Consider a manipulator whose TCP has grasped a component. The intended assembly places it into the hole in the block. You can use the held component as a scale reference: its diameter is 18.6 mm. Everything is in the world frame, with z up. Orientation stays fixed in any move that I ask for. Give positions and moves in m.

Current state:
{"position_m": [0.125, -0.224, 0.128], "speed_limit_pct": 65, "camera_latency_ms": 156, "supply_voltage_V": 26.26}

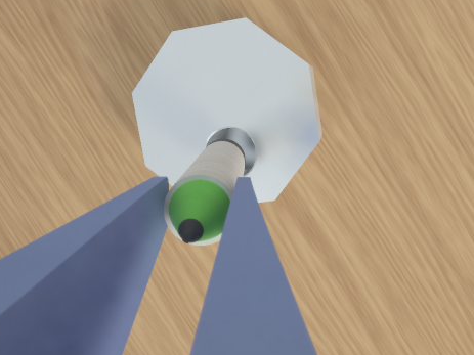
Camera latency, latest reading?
156 ms
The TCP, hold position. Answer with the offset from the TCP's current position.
[0.000, 0.000, 0.000]
